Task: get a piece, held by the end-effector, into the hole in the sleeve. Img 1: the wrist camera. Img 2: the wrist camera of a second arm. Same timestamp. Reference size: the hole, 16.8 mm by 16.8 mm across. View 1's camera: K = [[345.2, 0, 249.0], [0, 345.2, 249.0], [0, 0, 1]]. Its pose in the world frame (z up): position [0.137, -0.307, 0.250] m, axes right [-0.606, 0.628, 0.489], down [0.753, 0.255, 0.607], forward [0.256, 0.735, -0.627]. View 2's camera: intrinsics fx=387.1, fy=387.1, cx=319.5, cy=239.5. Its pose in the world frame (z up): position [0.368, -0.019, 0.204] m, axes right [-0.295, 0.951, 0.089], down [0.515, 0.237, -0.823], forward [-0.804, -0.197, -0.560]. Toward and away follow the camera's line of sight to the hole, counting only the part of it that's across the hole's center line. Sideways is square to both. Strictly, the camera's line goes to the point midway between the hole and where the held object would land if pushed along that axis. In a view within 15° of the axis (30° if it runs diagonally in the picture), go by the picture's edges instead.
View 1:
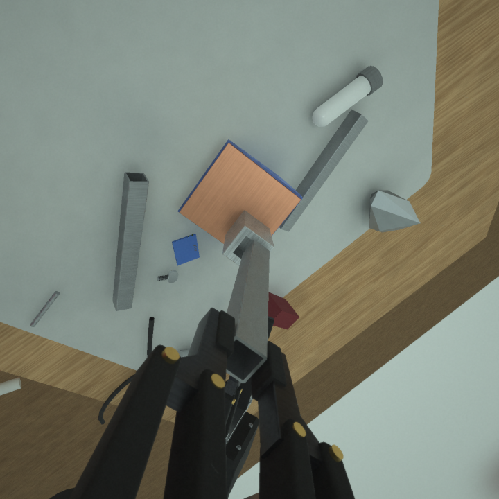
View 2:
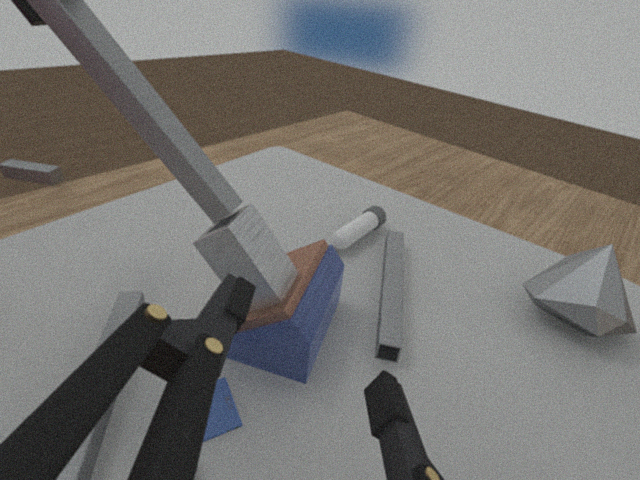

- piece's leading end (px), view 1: [256, 252]
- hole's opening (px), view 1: [248, 250]
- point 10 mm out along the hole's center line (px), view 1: [248, 255]
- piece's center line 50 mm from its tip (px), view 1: [252, 276]
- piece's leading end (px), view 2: [228, 212]
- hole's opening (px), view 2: [222, 222]
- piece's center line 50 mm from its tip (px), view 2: [166, 136]
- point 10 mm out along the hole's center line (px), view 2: [212, 207]
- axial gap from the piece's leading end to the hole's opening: 3 mm
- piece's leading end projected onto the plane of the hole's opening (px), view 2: [231, 217]
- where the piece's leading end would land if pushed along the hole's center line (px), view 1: [255, 251]

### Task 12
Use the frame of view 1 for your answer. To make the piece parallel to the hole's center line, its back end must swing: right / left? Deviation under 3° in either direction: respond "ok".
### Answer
right

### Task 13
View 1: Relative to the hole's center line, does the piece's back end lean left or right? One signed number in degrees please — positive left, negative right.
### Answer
4

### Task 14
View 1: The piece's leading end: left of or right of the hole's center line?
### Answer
right

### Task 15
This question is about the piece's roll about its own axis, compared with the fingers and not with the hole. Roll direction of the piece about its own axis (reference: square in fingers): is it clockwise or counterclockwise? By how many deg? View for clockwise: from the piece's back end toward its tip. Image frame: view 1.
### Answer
0°

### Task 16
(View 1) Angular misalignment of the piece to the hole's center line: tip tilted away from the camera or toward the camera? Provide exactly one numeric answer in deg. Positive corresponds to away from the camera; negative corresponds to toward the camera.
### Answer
3

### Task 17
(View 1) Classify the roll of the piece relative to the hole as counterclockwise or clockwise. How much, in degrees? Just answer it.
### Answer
0°

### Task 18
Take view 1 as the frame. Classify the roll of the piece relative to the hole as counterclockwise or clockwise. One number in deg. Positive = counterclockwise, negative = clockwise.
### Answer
0
